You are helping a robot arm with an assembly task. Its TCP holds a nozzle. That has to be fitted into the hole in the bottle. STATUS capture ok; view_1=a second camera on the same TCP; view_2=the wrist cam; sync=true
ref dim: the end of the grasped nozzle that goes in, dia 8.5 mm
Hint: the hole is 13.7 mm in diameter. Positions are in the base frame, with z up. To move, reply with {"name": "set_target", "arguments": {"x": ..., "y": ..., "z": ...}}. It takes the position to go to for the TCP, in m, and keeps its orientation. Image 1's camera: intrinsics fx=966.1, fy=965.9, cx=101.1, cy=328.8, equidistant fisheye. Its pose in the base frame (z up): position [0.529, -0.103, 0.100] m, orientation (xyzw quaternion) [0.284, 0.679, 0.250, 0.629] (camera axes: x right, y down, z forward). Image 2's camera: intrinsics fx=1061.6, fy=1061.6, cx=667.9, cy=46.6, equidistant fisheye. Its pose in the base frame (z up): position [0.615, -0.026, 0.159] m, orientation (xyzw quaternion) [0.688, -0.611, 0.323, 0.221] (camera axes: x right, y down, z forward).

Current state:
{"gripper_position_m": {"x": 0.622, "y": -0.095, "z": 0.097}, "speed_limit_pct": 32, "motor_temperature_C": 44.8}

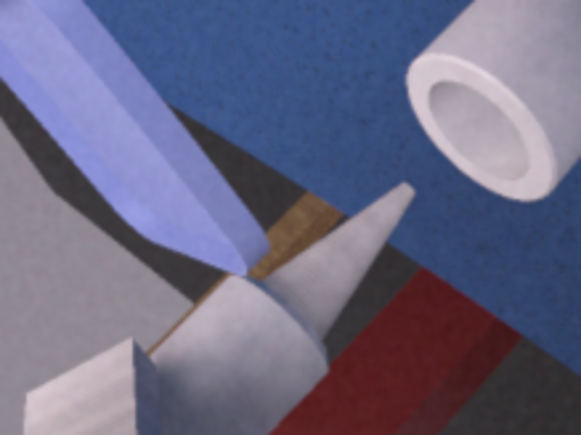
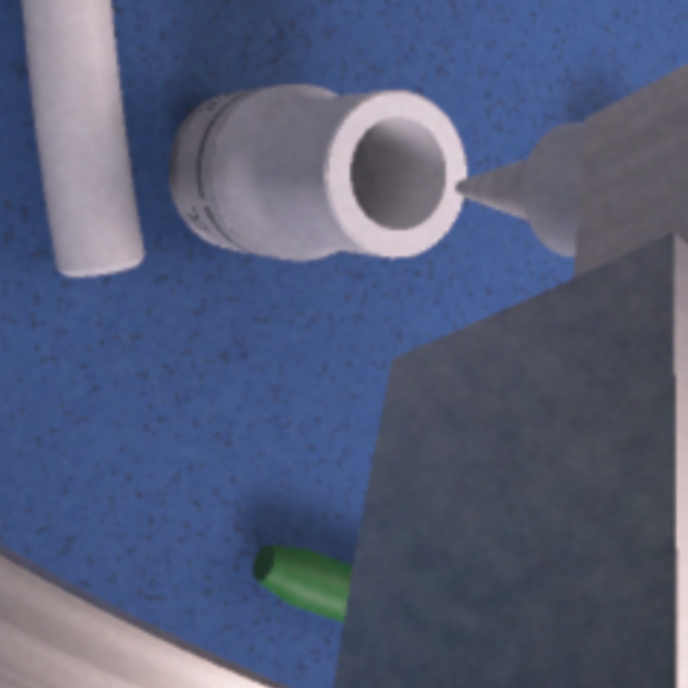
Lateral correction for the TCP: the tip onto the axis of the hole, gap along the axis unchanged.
{"name": "set_target", "arguments": {"x": 0.623, "y": -0.094, "z": 0.097}}
